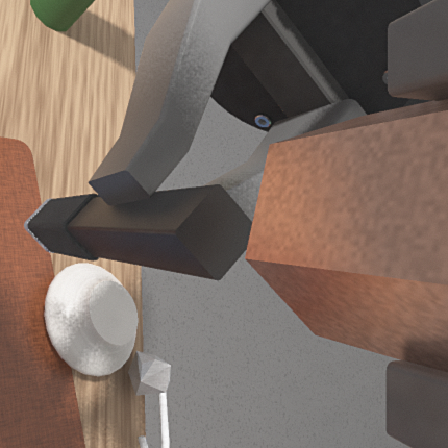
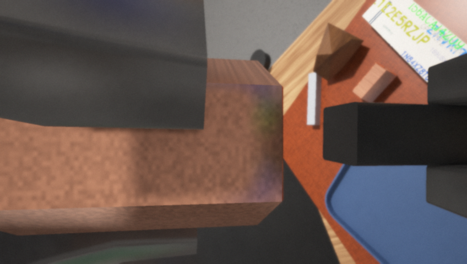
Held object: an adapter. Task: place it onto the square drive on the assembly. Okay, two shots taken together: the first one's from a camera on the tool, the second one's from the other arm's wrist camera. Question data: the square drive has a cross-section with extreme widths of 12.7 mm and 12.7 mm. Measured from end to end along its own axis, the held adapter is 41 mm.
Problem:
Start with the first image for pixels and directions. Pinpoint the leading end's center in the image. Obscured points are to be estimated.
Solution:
(335, 224)

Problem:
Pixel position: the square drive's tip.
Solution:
(218, 232)

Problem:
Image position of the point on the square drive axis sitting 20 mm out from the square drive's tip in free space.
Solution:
(319, 236)

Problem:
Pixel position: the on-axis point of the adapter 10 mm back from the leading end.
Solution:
(414, 226)

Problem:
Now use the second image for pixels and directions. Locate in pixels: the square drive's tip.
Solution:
(338, 133)

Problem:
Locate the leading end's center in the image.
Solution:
(259, 142)

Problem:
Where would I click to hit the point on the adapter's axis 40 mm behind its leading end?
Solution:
(26, 141)

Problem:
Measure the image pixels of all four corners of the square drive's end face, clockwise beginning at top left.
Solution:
(323, 107), (357, 101), (356, 166), (322, 159)

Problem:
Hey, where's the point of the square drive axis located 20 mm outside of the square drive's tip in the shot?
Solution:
(248, 132)

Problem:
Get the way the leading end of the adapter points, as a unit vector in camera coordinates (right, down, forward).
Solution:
[0.99, 0.01, 0.14]

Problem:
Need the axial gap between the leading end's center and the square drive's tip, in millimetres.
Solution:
18.9 mm

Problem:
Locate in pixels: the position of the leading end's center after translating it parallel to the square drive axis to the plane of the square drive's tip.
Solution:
(349, 142)

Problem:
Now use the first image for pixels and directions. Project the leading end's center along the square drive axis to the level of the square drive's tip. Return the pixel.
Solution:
(238, 223)

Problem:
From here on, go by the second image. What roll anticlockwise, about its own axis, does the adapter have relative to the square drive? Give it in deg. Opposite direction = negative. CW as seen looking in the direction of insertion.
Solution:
-28

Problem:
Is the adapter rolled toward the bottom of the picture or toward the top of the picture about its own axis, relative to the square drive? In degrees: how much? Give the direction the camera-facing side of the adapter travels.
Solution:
Down, 28°

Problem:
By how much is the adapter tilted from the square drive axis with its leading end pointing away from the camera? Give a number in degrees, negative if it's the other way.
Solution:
-1

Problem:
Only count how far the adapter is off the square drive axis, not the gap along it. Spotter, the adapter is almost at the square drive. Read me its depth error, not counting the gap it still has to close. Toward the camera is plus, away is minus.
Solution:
+4.0 mm

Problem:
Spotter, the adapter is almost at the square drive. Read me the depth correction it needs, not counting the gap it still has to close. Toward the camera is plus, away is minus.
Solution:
-4.0 mm

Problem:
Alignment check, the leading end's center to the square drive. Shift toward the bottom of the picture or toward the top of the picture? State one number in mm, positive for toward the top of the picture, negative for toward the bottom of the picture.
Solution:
1.8

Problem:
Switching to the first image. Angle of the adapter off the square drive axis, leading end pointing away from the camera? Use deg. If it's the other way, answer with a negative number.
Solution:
0
